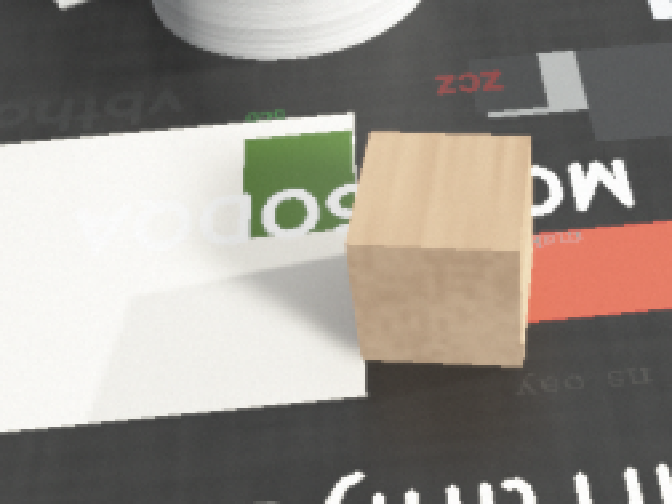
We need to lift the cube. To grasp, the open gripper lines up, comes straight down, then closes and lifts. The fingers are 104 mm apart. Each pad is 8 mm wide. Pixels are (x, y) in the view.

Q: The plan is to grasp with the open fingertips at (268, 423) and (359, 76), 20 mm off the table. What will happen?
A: The fingers miss it, and close on air.
